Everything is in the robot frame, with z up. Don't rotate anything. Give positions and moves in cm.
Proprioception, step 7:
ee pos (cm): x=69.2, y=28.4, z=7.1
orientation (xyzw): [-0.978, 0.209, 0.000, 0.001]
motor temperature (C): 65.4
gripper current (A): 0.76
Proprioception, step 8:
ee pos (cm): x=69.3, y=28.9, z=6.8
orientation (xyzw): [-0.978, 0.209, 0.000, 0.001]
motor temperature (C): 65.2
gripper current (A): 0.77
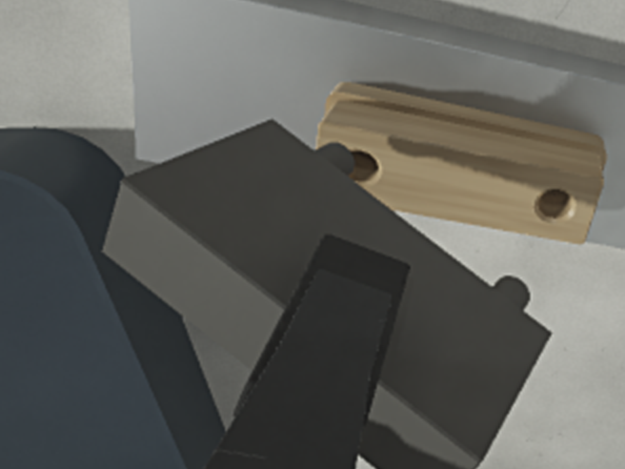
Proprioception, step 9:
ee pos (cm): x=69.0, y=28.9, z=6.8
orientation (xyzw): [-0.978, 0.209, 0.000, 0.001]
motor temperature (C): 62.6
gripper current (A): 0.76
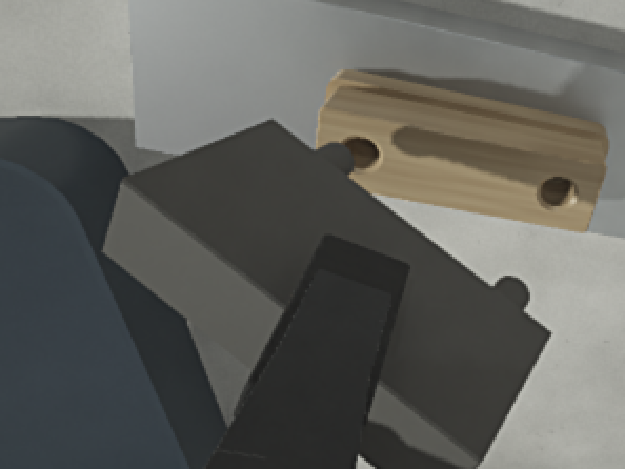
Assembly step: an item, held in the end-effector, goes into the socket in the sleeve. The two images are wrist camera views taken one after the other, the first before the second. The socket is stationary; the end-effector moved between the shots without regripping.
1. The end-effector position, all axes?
x=69.0, y=28.9, z=6.8
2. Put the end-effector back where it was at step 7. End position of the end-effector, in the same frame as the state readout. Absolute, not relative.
x=69.2, y=28.4, z=7.1
